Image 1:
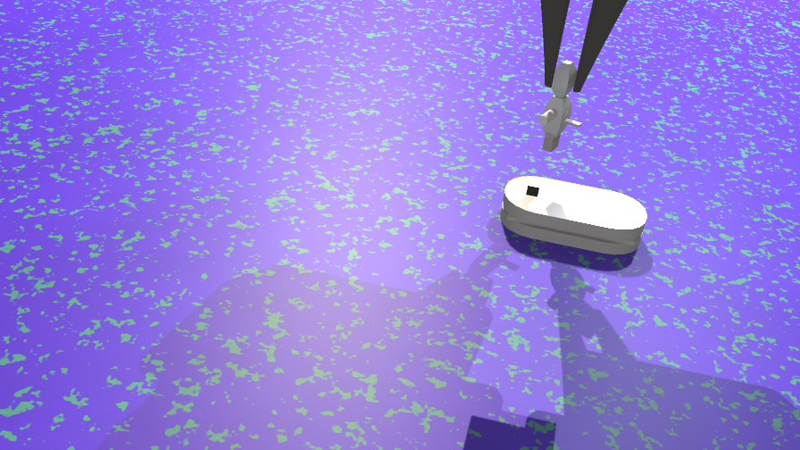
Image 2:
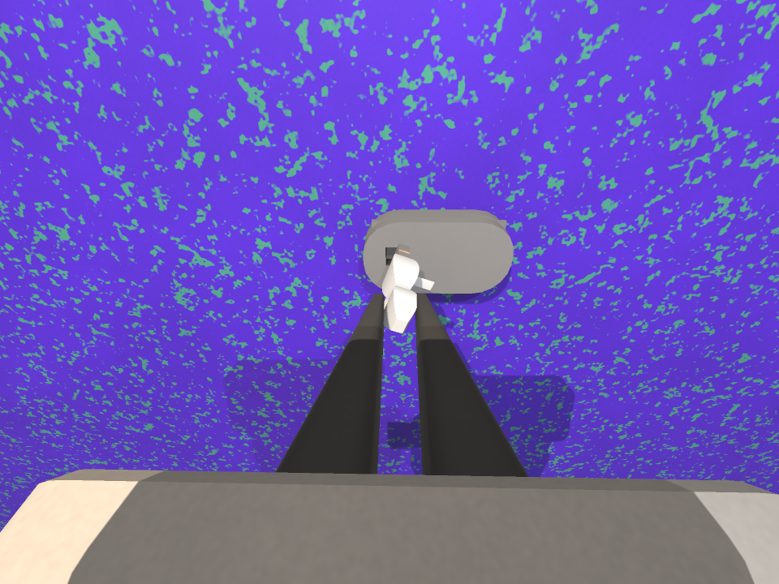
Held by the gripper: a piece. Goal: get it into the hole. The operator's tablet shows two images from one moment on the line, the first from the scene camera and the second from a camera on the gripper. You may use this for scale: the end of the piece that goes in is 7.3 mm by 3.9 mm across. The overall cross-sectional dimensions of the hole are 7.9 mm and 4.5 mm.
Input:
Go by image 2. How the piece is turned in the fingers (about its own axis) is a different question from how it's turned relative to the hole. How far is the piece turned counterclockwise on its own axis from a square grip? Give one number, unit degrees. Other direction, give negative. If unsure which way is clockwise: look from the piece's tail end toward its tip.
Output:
-20.0
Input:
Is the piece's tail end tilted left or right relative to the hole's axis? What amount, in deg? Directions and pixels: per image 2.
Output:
Left, 0.3°
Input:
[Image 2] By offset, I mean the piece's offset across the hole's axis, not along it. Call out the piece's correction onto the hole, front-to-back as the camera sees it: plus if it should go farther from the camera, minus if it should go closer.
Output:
+10.5 mm
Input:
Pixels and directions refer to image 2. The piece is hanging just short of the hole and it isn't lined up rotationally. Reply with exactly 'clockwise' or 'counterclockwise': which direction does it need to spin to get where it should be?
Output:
counterclockwise
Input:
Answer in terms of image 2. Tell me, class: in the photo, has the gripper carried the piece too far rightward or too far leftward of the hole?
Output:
It has carried it too far rightward.
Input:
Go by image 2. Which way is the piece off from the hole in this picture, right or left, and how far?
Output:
Right, 3.2 mm
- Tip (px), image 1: (550, 148)
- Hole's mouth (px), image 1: (532, 191)
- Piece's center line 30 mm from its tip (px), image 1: (563, 80)
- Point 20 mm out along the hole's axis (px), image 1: (541, 148)
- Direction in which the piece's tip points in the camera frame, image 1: [-0.11, 0.86, 0.50]
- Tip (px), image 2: (400, 253)
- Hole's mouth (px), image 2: (391, 256)
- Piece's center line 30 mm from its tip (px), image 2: (399, 307)
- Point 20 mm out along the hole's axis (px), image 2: (390, 285)
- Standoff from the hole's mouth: 15.9 mm
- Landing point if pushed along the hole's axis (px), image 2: (400, 232)
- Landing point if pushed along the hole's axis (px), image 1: (542, 181)
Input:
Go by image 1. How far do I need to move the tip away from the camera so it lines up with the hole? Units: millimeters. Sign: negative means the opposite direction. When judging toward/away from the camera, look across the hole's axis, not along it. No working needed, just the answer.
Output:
-10.4
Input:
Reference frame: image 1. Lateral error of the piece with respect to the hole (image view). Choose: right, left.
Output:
Right
